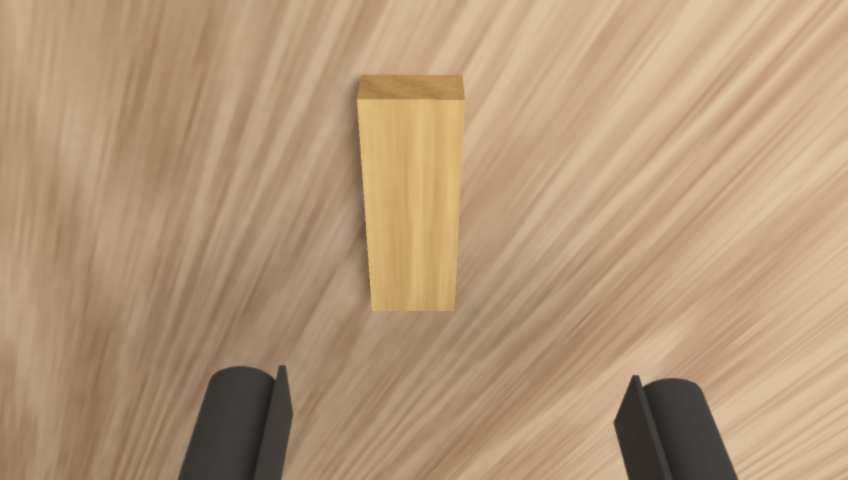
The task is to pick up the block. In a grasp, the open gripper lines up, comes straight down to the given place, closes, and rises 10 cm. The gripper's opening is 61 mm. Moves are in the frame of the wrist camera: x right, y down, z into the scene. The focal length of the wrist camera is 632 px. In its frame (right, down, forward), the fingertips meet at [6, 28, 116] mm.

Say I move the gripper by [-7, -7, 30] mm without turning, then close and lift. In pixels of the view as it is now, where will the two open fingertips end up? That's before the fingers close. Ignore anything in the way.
[289, 327] and [552, 335]

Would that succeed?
No.
